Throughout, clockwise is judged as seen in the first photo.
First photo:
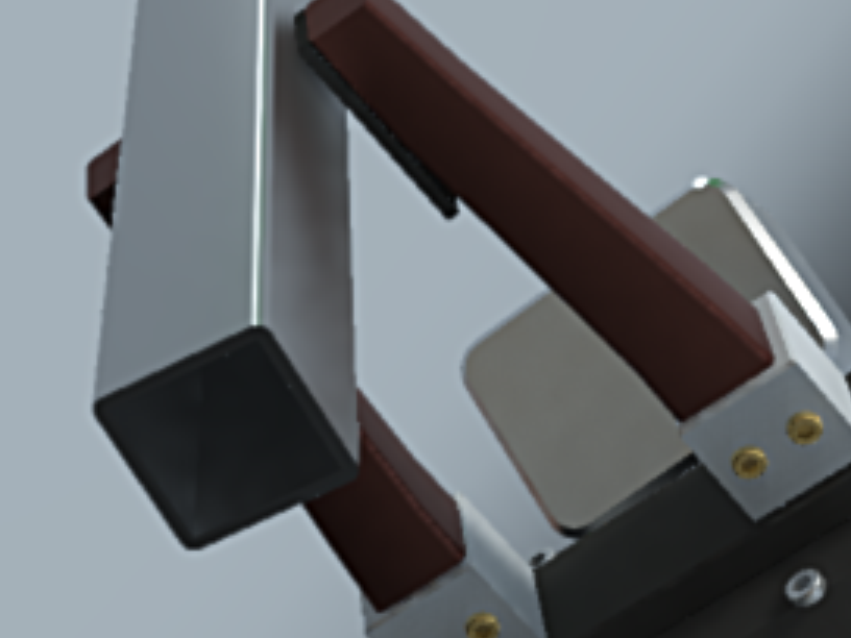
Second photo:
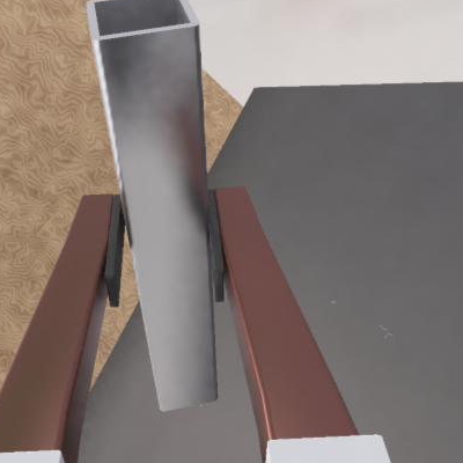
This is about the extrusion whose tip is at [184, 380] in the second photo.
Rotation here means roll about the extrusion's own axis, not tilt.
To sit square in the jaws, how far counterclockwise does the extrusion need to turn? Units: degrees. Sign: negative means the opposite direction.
9
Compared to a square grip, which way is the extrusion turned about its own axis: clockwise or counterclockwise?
Clockwise
